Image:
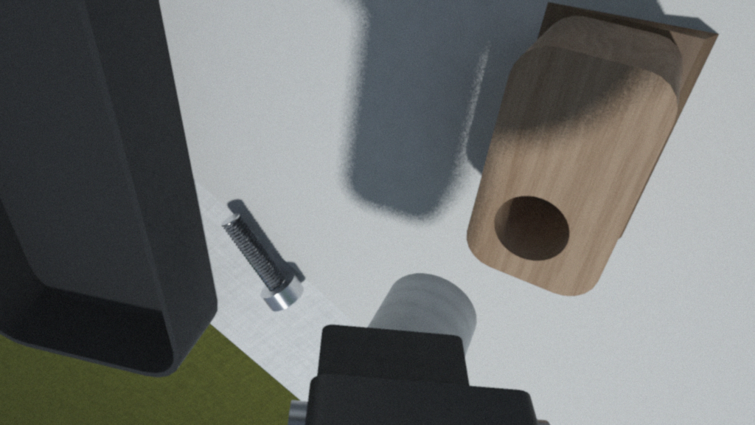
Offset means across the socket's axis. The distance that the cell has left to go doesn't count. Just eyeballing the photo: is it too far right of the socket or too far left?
It's too far left.

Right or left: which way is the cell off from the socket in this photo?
It's off to the left.

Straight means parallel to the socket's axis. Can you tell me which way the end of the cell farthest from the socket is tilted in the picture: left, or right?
Right

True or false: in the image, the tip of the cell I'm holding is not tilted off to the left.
False
